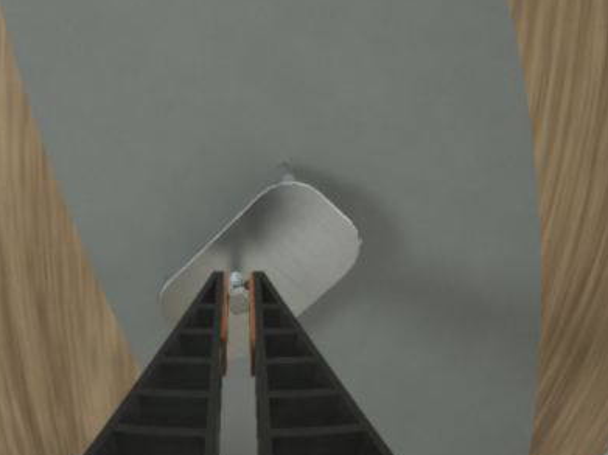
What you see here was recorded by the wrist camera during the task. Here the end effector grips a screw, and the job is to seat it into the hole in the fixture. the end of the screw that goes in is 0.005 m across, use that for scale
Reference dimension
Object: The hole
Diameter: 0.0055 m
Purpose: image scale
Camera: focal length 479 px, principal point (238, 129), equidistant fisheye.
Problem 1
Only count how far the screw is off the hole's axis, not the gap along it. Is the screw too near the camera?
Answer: Yes
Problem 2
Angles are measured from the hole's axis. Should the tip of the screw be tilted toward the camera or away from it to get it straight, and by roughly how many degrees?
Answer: Toward the camera, 15.4°
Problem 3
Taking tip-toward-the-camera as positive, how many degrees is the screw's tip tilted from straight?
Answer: -15.4 degrees
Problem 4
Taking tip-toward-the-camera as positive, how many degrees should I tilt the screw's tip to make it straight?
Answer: 15.4 degrees
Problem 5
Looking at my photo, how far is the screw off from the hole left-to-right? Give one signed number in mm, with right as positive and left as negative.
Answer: -5.8 mm
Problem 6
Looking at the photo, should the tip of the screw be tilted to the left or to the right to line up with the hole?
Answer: To the right.
